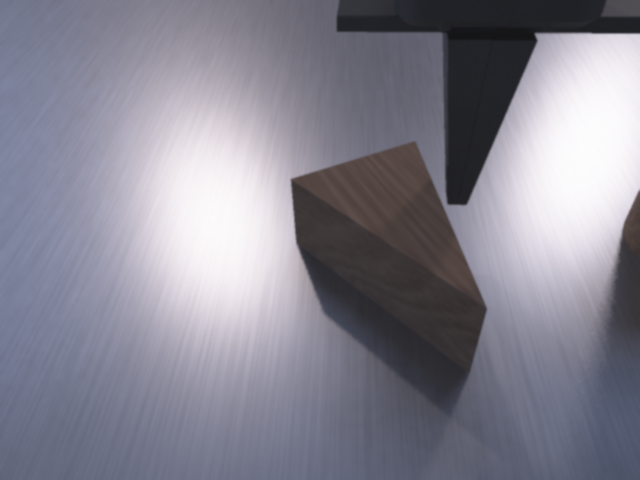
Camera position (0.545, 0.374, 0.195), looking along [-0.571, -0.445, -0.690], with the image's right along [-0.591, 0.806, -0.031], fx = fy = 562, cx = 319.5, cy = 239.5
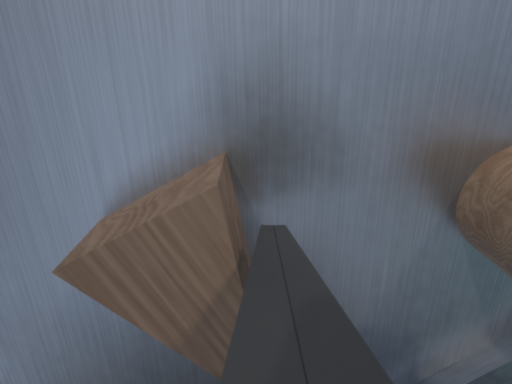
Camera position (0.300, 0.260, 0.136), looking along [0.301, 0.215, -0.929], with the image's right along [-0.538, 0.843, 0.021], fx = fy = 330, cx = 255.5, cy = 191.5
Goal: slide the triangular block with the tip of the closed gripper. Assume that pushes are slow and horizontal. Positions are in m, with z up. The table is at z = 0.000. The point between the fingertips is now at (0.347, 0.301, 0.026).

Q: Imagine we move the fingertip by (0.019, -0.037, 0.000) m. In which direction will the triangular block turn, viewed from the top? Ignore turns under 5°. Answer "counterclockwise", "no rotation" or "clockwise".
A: counterclockwise
